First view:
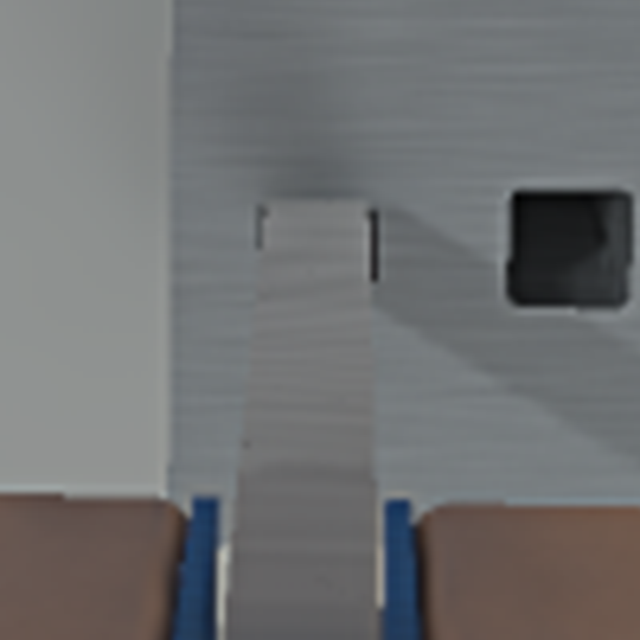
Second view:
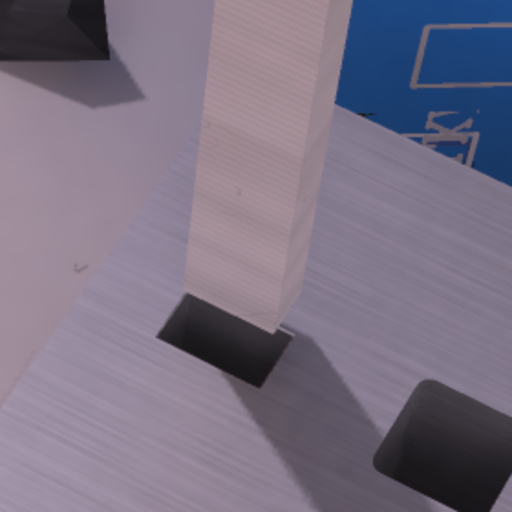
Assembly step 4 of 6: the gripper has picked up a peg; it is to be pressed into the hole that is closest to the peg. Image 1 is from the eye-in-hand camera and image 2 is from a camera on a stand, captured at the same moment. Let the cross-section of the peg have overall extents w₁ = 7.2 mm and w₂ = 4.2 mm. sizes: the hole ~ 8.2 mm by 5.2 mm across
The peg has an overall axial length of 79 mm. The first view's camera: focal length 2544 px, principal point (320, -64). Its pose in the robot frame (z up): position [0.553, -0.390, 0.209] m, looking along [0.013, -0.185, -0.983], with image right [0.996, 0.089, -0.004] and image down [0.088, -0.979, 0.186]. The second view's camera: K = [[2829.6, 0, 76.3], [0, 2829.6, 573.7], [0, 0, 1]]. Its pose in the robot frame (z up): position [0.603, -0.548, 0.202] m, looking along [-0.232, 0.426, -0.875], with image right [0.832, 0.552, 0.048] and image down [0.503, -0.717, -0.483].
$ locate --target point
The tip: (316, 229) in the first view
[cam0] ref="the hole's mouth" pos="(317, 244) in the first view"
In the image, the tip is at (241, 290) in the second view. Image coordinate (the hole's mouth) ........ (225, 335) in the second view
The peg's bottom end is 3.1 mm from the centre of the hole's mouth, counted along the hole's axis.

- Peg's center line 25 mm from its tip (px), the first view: (311, 364)
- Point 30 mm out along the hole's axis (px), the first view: (315, 397)
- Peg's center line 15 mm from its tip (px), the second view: (260, 163)
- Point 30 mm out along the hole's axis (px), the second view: (271, 64)
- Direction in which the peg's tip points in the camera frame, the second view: [-0.03, 0.47, 0.88]
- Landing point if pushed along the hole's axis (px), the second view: (237, 315)
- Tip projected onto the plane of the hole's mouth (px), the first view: (317, 216)
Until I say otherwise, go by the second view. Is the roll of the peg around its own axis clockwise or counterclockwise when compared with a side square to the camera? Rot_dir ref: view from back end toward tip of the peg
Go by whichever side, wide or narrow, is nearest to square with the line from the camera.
Clockwise
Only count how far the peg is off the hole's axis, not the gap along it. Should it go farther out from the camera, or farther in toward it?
Farther in toward the camera, 1.9 mm.
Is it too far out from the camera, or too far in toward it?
Too far out from the camera, 1.9 mm.
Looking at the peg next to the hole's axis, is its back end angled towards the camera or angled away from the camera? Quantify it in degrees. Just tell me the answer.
1° towards
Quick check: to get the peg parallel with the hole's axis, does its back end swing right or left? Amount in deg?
1° right
